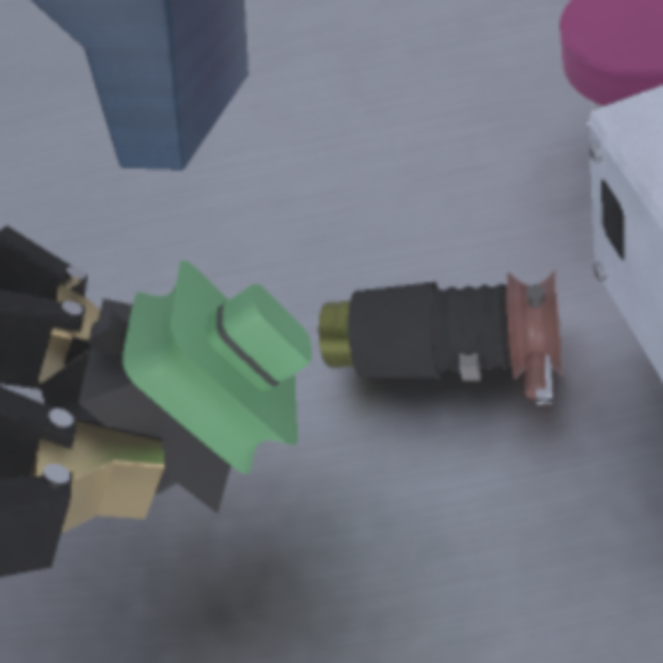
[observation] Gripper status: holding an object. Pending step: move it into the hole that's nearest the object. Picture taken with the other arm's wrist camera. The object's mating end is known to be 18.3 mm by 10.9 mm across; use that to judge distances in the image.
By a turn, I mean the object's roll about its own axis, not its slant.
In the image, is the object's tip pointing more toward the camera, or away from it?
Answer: toward
